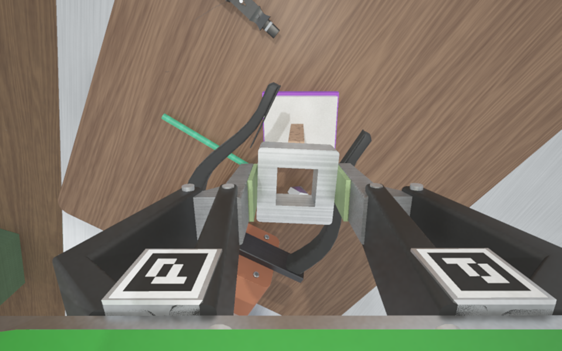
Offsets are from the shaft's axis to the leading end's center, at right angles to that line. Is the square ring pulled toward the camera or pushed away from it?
pushed

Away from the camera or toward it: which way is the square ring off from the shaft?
away

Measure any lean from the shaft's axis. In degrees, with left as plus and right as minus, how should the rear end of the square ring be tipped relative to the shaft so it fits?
+3°

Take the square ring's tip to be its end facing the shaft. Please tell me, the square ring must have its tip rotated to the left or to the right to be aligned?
To the right.

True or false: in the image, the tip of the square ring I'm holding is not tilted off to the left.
False

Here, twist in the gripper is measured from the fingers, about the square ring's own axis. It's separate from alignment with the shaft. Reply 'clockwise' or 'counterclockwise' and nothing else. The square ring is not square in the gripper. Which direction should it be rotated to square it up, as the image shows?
counterclockwise

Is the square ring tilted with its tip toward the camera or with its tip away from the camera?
It's tilted 4° with its tip away from the camera.

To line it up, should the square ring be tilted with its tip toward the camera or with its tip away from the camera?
Tilt it 4° with its tip toward the camera.

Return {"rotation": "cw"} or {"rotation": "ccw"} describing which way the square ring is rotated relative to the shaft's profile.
{"rotation": "cw"}

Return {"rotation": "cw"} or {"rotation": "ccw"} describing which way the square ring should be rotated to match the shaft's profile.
{"rotation": "ccw"}

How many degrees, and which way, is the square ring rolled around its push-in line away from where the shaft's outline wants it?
3° clockwise.
